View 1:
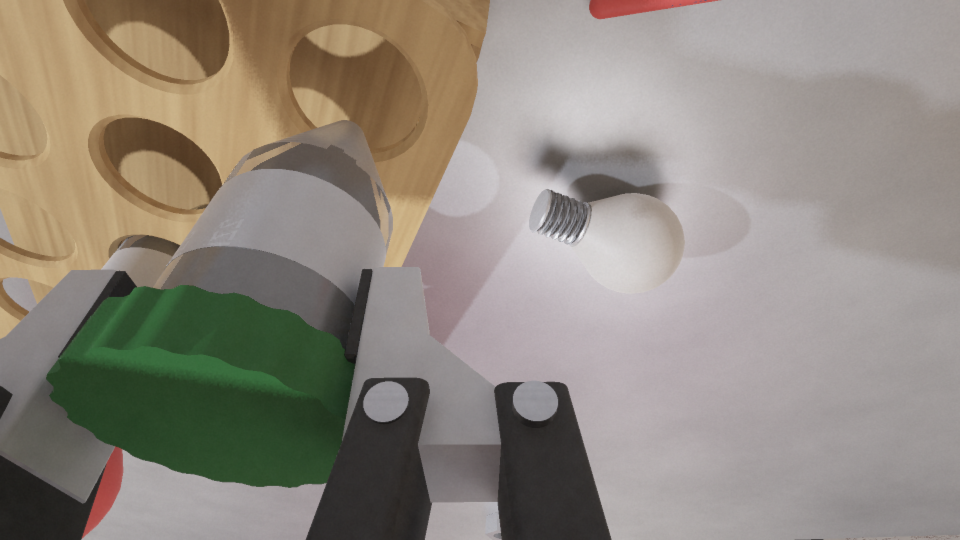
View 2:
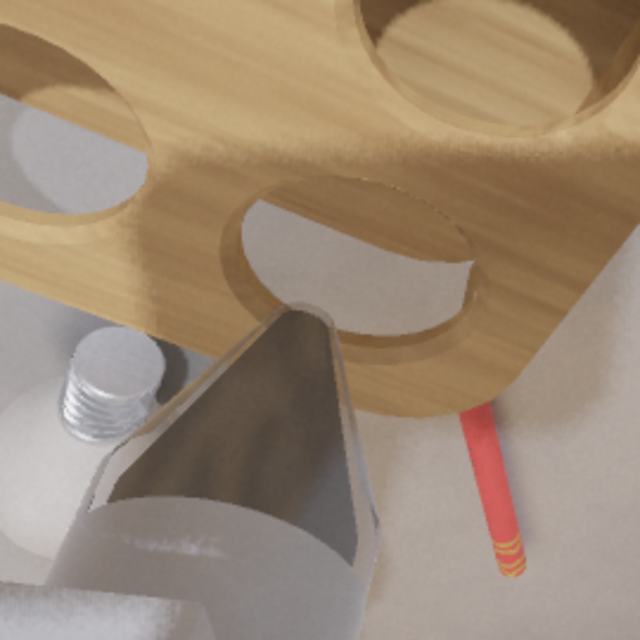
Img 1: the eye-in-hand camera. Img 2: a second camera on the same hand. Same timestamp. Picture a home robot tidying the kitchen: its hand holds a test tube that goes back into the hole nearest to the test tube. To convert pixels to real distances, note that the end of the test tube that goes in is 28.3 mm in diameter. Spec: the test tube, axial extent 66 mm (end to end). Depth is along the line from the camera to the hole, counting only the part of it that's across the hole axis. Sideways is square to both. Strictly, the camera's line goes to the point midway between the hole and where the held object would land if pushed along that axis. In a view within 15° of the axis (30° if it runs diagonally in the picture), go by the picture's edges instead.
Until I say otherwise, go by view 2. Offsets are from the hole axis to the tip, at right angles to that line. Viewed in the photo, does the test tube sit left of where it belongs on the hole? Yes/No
Yes

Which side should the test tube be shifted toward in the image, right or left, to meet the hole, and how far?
Right, 3.9 mm
